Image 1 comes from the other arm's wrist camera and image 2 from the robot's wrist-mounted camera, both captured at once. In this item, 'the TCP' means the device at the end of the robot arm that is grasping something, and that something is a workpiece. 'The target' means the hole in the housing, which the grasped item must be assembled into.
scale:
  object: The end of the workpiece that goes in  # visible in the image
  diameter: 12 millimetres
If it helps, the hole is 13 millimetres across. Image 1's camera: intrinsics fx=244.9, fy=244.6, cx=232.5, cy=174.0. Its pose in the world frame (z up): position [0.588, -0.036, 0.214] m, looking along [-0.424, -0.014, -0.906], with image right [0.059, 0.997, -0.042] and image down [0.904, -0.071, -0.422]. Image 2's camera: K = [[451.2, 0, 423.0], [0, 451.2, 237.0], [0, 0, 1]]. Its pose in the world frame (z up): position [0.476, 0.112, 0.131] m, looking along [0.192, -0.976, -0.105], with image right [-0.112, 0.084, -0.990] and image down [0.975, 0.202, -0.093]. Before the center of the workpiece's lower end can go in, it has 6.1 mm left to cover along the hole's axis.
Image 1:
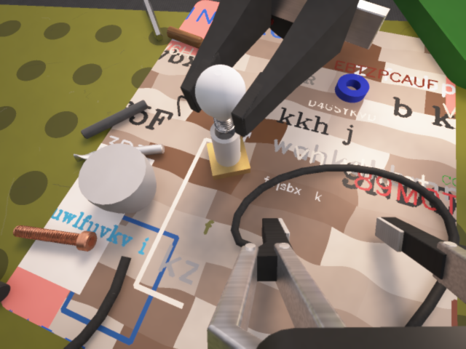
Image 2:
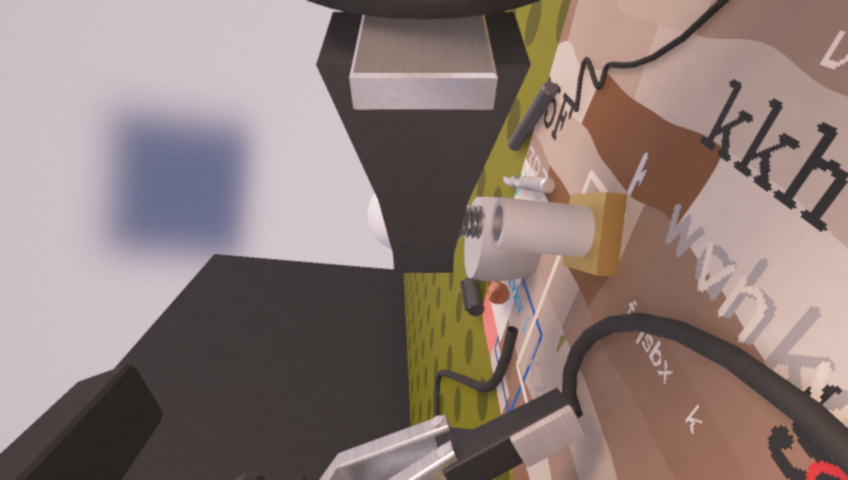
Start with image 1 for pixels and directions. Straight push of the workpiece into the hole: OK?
Yes. It's lined up and straight, so slide it straight in.
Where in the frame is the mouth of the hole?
(224, 130)
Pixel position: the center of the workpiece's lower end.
(224, 125)
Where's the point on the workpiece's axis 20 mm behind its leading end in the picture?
(221, 102)
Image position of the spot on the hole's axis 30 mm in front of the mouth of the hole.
(220, 96)
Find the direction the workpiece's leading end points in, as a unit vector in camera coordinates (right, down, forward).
[0.04, 0.42, 0.91]
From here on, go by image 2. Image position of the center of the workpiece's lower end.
(480, 222)
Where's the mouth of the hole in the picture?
(497, 223)
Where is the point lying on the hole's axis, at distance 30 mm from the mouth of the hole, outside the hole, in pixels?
(413, 214)
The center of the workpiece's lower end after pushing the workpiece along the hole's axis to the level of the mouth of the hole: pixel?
(497, 224)
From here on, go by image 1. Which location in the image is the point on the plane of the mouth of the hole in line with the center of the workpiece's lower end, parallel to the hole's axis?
(225, 131)
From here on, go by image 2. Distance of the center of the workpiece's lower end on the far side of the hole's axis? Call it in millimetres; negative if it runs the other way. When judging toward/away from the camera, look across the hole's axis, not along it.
-0.3
